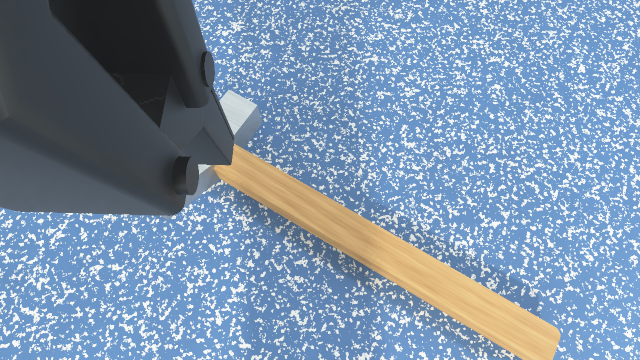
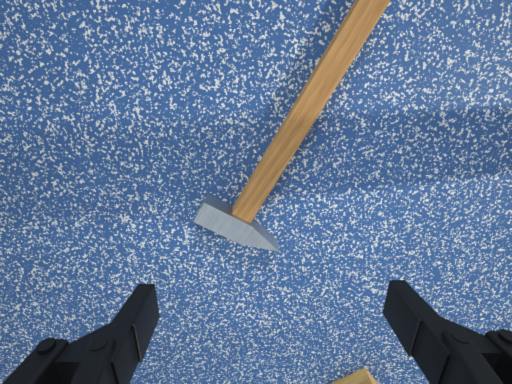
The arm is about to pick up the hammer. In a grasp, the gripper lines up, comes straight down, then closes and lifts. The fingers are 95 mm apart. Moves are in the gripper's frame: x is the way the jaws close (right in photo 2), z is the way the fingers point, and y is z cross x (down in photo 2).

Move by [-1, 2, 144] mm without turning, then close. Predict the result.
The fingers miss it, and close on air.

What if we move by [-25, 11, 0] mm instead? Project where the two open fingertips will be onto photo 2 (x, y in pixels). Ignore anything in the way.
[100, 322] and [323, 318]

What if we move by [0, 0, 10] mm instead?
[164, 283] and [374, 280]

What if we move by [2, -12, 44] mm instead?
[183, 224] and [354, 223]

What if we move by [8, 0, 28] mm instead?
[191, 260] and [375, 258]
